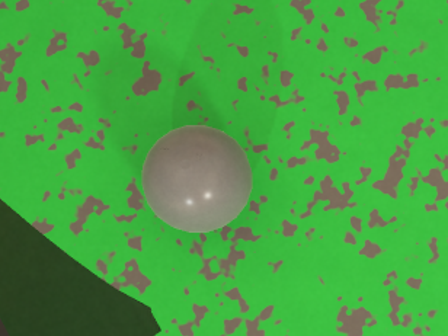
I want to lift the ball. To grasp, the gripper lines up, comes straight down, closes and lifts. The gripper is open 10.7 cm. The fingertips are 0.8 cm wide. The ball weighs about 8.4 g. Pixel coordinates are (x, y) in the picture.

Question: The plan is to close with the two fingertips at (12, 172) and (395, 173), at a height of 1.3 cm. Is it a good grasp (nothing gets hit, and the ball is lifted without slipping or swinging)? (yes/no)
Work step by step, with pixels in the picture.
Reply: Way in: clear.
The fingers overlap it by 1.7 cm from their tips.
Width at the pads: 2.9 cm
Once gripped, the pads press on it head-on.
Weight: about 8.4 g
Center of mass: (197, 178), 0.2 cm horizontally from the middle of where it's gripped
The pads can hold that.
Answer: yes
